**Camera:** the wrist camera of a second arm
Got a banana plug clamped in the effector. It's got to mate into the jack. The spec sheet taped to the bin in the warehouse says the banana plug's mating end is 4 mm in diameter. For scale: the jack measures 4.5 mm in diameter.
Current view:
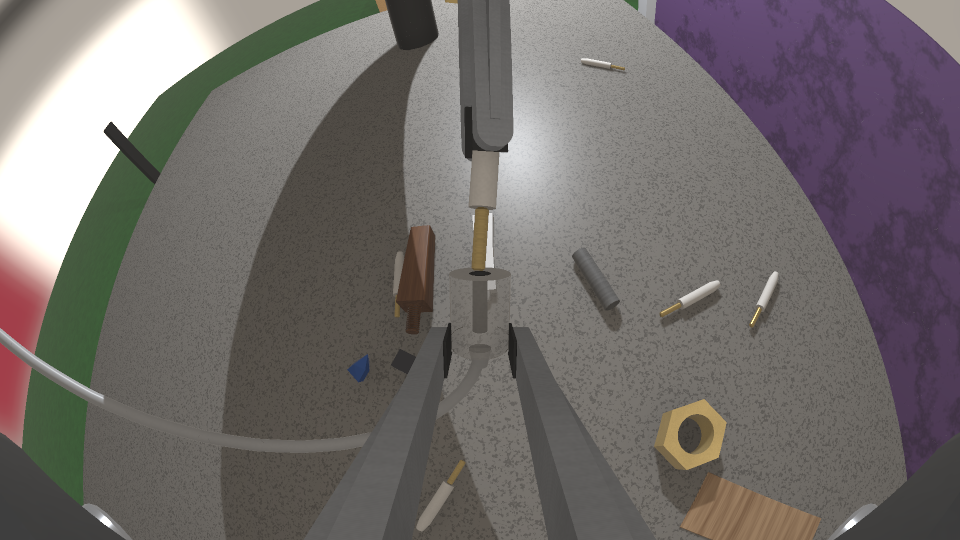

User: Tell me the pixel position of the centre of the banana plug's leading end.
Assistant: (478, 270)

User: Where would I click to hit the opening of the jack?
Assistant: (479, 273)

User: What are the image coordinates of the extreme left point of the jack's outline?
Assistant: (472, 273)

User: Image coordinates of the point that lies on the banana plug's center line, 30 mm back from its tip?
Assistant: (484, 167)

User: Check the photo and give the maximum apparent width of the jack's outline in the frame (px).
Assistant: 15 px

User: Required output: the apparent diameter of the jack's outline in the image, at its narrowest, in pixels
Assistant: 3 px

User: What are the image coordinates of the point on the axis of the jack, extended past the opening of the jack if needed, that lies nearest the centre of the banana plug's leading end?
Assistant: (479, 268)

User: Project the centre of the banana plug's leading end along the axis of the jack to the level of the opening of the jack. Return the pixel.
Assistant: (478, 275)

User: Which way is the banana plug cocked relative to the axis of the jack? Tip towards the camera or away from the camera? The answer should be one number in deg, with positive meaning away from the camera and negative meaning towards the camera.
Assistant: -11

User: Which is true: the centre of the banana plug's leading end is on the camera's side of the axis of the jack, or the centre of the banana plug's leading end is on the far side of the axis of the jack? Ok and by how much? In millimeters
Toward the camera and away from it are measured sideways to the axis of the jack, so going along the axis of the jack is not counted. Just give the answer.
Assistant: camera's side, 3 mm

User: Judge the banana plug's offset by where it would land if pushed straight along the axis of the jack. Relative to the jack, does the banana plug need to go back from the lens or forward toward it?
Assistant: Back from the lens, 3 mm.

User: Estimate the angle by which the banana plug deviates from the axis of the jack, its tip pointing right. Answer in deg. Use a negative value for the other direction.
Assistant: -4

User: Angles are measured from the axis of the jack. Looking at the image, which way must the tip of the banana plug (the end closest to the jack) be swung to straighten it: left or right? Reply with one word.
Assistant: right

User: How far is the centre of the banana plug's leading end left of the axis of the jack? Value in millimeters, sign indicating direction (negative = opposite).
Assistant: 1
